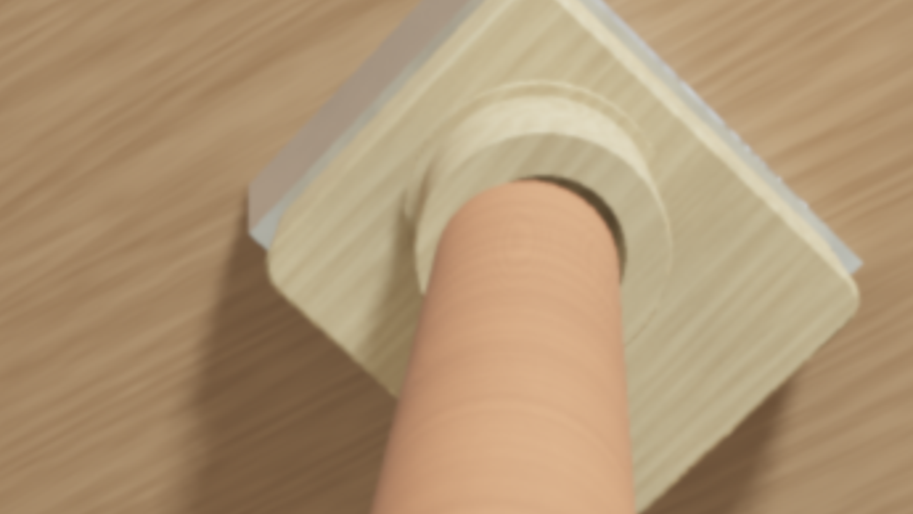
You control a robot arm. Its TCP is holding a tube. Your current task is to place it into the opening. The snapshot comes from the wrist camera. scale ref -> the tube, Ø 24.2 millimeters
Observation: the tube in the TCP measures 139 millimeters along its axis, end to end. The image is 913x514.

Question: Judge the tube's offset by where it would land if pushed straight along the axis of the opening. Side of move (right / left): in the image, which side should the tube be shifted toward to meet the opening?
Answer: Right
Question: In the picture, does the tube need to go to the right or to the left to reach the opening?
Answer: It needs to go to the right.
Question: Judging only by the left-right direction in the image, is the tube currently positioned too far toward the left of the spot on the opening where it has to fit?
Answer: Yes
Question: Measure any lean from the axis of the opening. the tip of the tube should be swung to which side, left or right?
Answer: left
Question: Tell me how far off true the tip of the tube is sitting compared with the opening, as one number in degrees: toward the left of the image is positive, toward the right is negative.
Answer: -3°
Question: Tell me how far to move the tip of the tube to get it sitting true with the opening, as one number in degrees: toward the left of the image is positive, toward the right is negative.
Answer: 3°
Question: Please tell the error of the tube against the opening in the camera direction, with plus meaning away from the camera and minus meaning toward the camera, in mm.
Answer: -10 mm
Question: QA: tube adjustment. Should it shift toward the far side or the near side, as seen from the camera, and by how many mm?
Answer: Far side, 10 mm
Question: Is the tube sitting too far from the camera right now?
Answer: No
